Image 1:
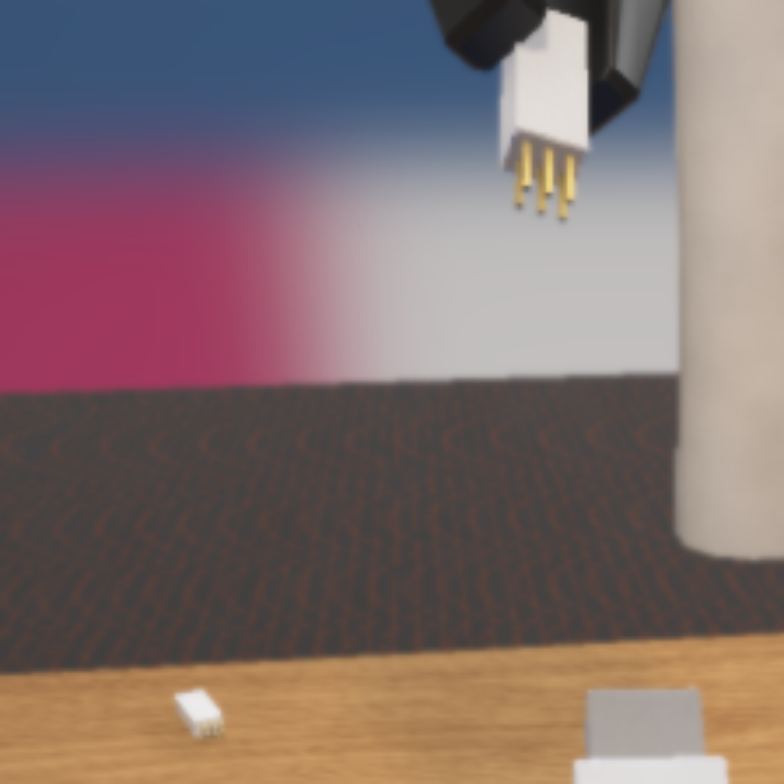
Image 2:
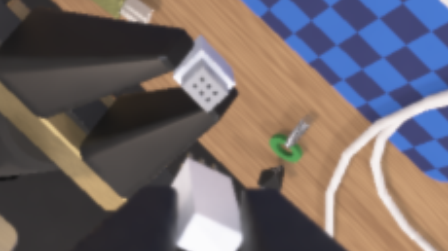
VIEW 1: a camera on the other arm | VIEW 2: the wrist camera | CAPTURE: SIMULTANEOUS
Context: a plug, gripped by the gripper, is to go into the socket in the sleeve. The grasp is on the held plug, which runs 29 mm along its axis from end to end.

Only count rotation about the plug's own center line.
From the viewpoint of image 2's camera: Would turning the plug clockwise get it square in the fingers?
no
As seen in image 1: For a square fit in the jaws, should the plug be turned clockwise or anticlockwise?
clockwise
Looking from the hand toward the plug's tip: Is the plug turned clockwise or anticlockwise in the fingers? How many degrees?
clockwise, 27°
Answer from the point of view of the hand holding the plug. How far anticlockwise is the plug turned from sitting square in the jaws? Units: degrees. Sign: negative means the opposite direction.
-27
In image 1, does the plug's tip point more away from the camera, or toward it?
toward
